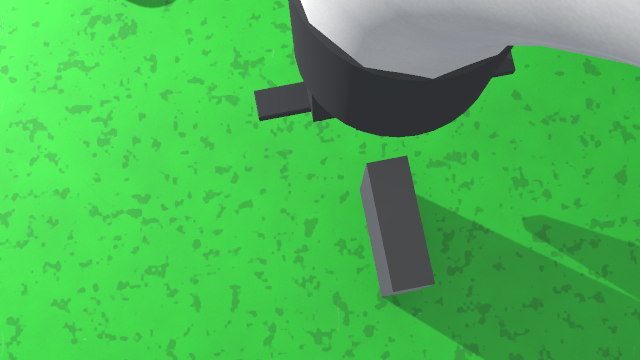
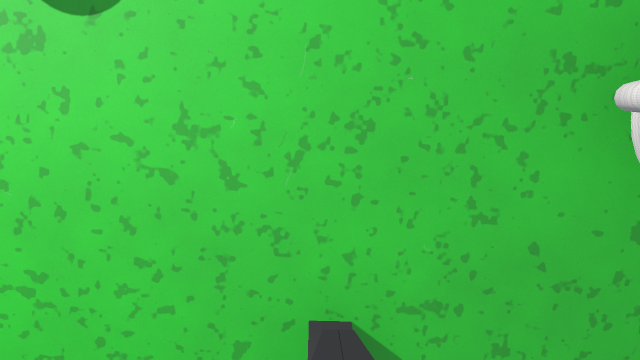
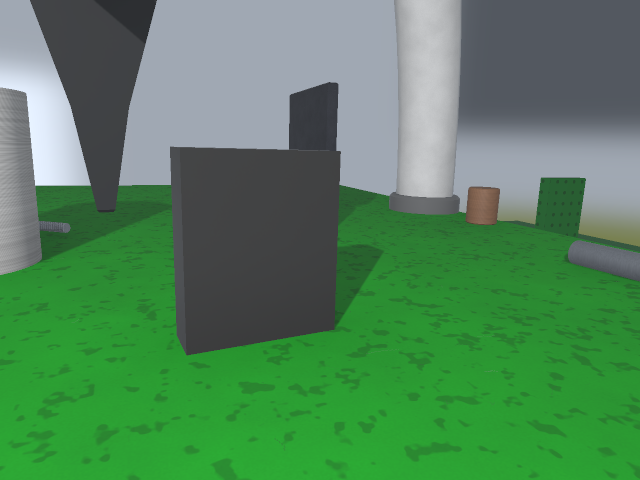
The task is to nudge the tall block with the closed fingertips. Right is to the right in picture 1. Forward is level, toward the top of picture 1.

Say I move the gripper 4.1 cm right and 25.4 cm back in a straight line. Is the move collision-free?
No
